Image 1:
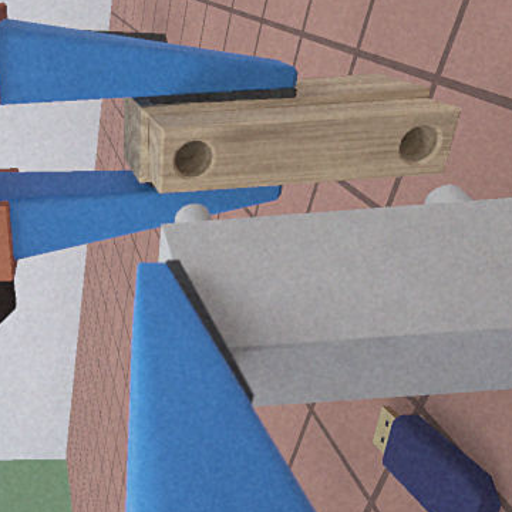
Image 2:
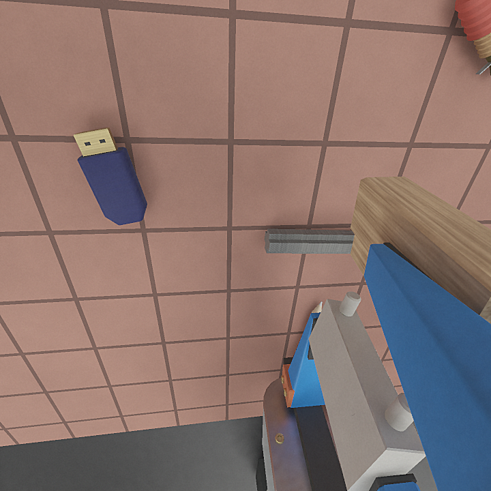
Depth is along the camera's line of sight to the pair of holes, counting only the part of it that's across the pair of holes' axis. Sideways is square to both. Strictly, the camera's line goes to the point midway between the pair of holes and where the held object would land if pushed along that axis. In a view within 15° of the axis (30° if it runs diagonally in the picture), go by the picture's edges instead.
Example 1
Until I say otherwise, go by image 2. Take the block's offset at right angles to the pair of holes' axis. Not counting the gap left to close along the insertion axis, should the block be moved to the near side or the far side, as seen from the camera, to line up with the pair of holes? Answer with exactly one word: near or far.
far
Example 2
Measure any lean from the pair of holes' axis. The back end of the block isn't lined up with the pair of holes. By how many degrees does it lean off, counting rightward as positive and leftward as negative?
-9°
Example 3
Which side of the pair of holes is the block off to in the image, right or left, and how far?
Left, 2.6 mm
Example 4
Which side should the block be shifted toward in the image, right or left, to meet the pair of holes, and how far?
Right, 2.6 mm
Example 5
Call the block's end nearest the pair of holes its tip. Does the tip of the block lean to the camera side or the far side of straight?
It leans to the far side, by 9°.
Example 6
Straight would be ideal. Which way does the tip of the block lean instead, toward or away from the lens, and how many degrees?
Away from the lens, 9°
